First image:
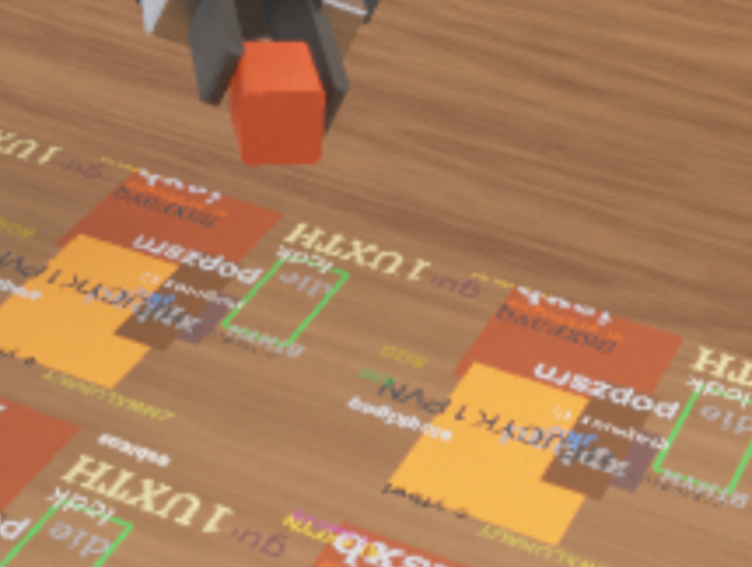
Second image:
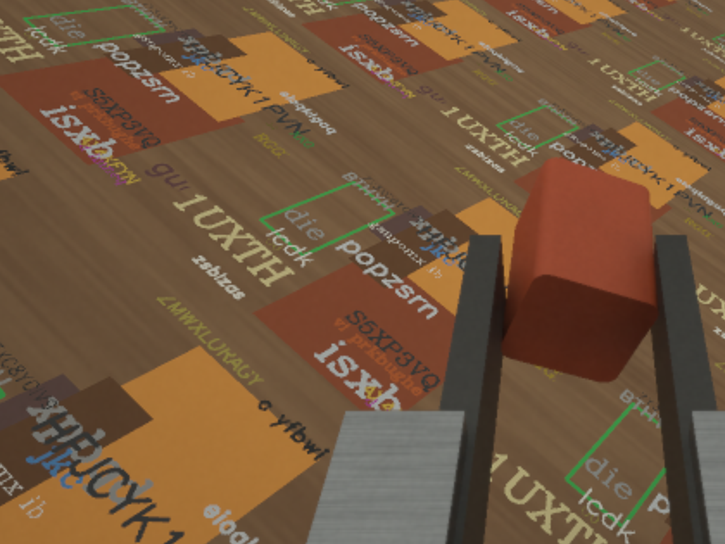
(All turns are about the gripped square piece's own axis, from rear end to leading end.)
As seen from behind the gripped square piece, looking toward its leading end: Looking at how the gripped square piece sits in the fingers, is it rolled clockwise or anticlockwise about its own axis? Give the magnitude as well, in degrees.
21.3 degrees clockwise
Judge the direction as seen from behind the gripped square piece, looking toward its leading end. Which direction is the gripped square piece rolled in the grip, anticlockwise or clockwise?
clockwise
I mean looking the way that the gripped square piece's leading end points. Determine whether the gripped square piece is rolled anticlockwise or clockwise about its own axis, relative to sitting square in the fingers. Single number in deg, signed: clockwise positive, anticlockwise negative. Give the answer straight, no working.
21.3
